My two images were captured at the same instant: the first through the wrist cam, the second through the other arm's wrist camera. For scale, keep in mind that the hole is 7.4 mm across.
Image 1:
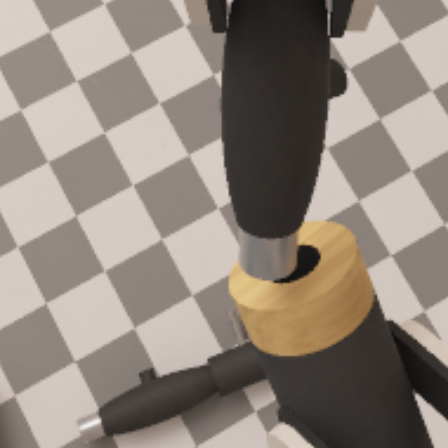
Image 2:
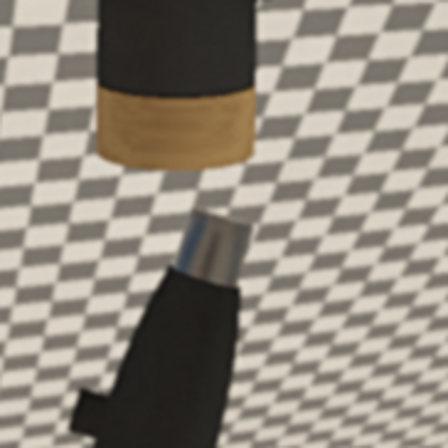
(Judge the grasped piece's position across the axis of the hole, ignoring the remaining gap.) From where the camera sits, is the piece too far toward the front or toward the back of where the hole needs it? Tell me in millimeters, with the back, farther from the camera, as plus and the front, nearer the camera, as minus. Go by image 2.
-4.5 mm
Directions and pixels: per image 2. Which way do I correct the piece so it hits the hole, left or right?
left
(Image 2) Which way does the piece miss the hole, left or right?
right
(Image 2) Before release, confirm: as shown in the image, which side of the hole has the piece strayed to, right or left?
Right
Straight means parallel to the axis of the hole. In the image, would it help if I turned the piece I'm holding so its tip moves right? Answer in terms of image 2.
No
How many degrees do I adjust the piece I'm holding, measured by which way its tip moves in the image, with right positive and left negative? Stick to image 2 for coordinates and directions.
-16.1°
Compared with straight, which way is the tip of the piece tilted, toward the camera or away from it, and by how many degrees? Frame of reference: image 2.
Away from the camera, 13.4°
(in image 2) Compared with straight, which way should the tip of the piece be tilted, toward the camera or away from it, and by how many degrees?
Toward the camera, 13.4°
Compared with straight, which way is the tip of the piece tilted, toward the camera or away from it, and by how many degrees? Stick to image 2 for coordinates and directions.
Away from the camera, 13.4°
